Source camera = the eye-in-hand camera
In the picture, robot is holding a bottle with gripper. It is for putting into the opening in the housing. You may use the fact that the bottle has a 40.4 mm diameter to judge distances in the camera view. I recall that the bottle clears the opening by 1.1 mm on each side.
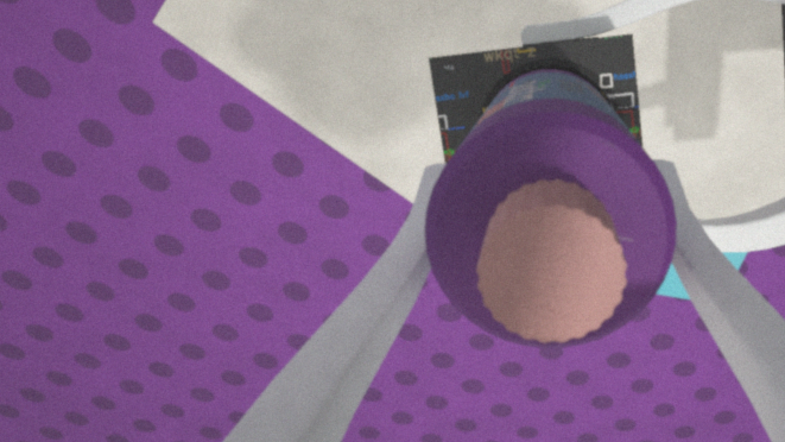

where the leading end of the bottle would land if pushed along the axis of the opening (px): [549, 133]
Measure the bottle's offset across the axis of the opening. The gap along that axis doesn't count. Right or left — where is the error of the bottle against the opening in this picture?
Left
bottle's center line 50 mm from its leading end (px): [550, 177]
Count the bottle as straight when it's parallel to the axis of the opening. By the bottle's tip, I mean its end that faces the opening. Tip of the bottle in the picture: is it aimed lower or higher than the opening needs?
higher
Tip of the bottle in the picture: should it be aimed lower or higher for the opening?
lower
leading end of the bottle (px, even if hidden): [549, 133]
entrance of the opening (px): [551, 133]
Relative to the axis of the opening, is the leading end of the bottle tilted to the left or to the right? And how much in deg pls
0°
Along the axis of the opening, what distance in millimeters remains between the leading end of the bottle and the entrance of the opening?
Unclear when looking along the axis: roughly 0 to 7 mm. A look from the side would settle it.
